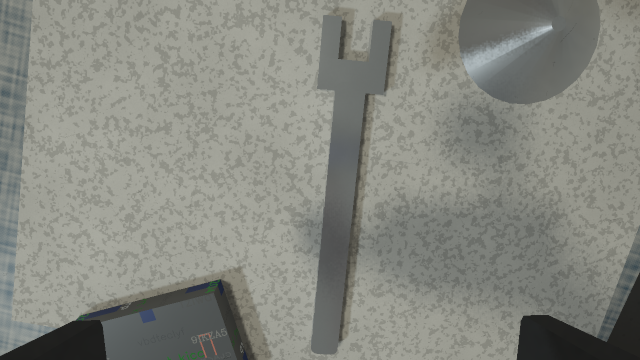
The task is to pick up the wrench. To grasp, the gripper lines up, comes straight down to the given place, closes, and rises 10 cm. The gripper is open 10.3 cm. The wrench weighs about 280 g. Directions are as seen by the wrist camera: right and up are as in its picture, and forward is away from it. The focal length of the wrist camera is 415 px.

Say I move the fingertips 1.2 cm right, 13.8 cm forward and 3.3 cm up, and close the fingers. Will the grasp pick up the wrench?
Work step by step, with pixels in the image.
Open fingertips: [249, 195] and [425, 194]
Their height above the table: 0.5 cm
Way in: clear.
The fingers overlap it by 0.4 cm from their tips.
Width at the pads: 1.7 cm
Once gripped, the pads press on it head-on.
Weight: about 280 g
Center of mass: [340, 182], 0.7 cm horizontally from the middle of where it's gripped
The pads can hold that.
Answer: Yes.

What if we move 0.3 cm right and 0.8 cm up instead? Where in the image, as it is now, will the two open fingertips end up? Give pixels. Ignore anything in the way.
[119, 314] and [531, 310]

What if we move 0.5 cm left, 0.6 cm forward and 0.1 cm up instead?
[97, 335] and [486, 331]

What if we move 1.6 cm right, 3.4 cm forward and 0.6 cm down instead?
[207, 324] and [518, 321]

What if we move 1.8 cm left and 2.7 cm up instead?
[34, 239] and [448, 236]
